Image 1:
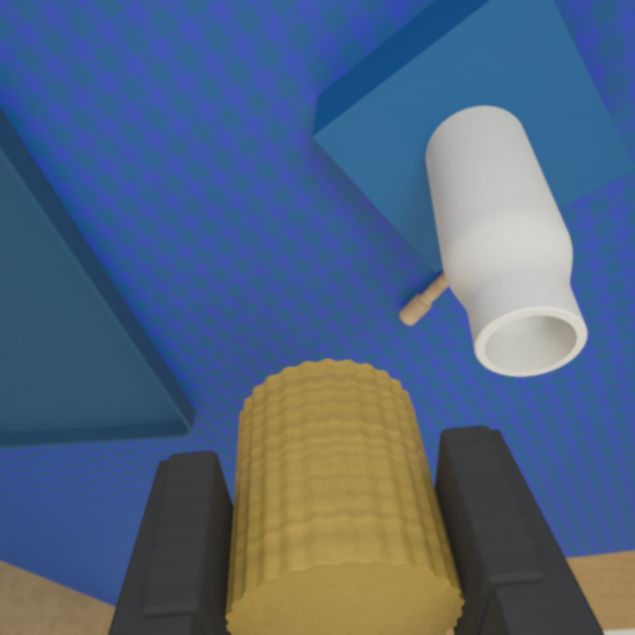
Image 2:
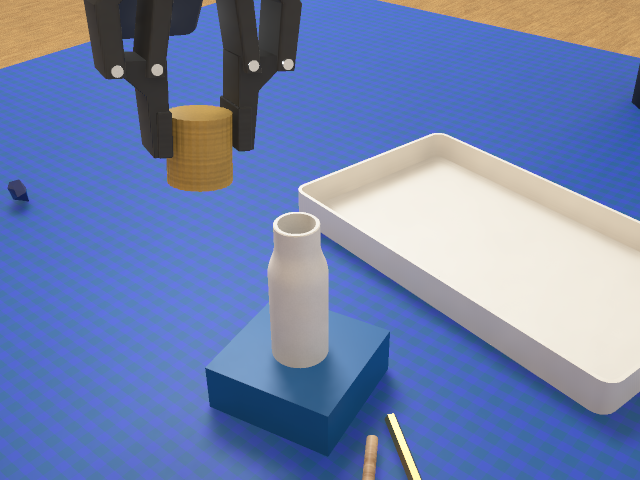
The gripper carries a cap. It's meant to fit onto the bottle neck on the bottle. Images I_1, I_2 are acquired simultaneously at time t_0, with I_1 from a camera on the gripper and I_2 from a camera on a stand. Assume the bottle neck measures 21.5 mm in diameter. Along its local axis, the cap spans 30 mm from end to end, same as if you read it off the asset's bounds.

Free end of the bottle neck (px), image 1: [530, 345]
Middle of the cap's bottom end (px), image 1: [326, 422]
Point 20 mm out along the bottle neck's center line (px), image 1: [555, 432]
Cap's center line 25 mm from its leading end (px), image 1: [341, 579]
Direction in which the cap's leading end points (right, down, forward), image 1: [-0.05, -0.61, 0.79]
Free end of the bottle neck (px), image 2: [296, 223]
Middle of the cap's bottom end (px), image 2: [200, 180]
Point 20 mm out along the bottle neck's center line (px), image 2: [295, 184]
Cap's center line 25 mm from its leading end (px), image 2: [199, 123]
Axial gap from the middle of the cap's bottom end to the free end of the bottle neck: 25.7 mm
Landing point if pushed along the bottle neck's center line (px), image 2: [205, 231]
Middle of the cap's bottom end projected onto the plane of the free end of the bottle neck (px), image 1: [332, 307]
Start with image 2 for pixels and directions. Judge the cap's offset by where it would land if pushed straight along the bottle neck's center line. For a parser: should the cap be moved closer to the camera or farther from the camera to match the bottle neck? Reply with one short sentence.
It should be moved farther from the camera.
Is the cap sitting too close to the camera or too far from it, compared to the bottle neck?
Too close
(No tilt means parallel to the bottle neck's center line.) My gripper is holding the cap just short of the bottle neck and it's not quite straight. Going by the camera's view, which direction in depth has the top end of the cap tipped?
Away from the camera
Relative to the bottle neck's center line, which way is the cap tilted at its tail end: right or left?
Right
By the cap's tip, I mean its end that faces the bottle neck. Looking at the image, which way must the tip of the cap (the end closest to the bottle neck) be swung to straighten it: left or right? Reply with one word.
right
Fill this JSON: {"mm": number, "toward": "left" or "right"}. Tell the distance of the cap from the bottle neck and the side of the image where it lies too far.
{"mm": 41.0, "toward": "left"}
